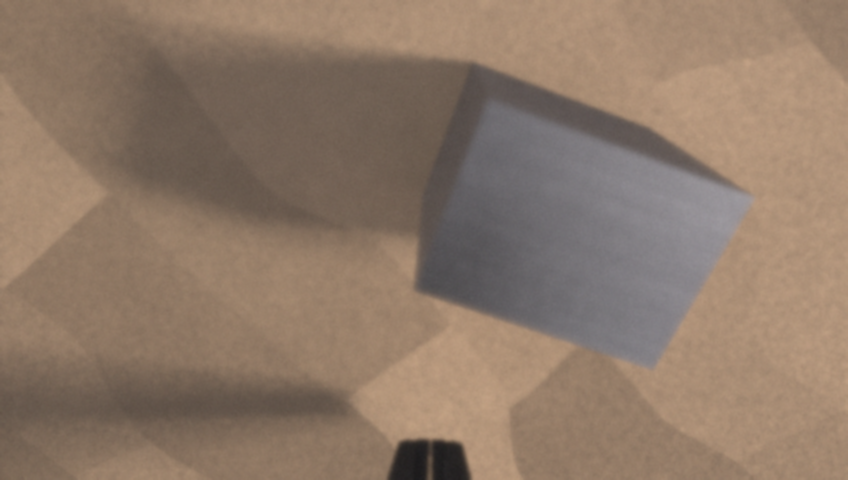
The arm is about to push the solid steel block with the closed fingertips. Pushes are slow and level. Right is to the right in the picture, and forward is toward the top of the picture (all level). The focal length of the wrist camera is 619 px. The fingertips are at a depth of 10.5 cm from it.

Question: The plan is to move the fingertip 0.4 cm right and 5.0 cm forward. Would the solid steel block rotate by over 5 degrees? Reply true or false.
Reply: true
